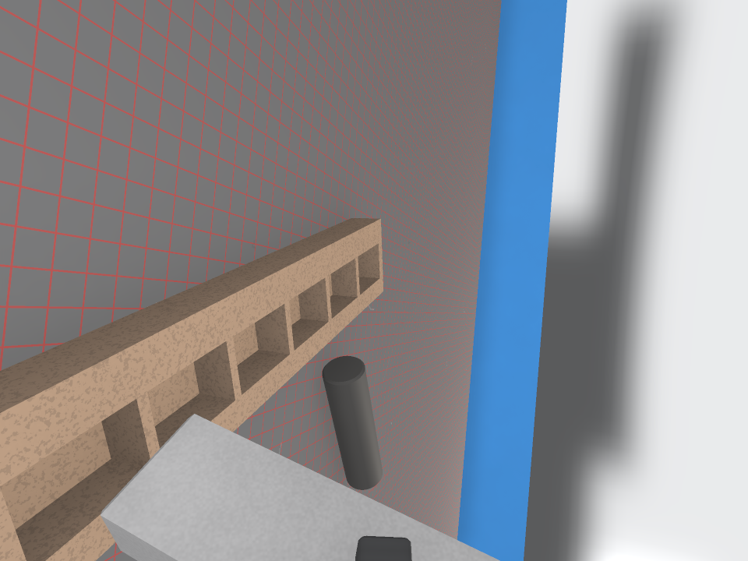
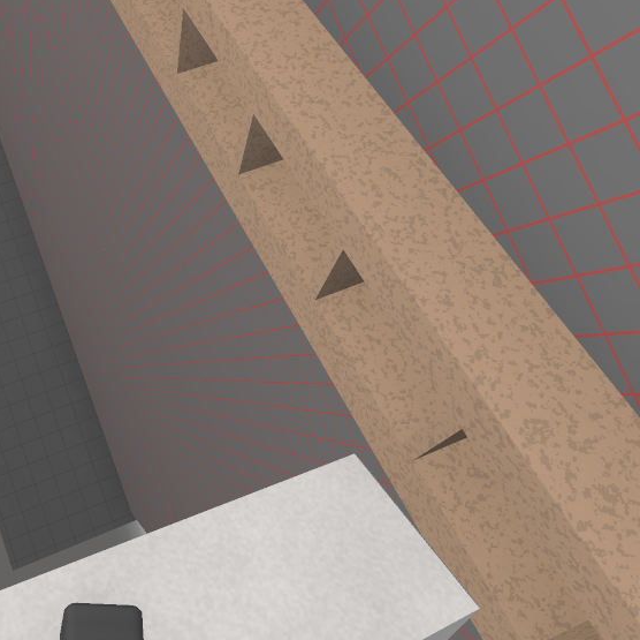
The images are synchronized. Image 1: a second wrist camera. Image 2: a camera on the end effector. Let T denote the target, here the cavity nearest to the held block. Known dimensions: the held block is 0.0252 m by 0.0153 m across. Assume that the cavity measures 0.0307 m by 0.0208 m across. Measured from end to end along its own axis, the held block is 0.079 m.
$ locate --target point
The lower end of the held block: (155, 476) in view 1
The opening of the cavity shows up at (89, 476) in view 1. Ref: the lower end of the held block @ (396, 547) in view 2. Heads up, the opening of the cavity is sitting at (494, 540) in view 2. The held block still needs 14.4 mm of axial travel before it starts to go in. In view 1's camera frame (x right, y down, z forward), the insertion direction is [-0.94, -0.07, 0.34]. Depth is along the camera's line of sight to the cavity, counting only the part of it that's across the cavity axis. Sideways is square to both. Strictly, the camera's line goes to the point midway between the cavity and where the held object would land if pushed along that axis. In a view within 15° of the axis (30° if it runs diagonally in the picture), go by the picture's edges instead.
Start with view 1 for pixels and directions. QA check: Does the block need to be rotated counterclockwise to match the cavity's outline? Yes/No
No

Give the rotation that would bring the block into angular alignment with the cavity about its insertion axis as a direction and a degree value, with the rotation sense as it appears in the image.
clockwise 16 deg

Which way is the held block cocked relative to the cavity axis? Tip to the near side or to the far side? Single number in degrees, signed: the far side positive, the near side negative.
-11

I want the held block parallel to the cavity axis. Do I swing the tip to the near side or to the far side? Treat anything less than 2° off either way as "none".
far side

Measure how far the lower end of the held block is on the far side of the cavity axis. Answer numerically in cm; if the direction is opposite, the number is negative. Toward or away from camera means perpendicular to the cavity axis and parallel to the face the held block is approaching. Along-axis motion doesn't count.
0.27

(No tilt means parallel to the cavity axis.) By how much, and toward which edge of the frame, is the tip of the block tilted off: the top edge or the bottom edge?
10° toward the top edge

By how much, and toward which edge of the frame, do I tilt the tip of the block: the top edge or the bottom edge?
10° toward the bottom edge
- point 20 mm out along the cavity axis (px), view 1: (160, 498)
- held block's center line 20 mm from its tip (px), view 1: (232, 518)
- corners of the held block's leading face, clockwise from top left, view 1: (188, 417), (196, 450), (119, 541), (102, 510)
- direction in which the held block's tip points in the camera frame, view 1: [-0.91, -0.32, 0.26]
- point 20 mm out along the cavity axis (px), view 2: (381, 592)
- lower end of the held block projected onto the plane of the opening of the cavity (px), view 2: (476, 512)
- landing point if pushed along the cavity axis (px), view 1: (106, 463)
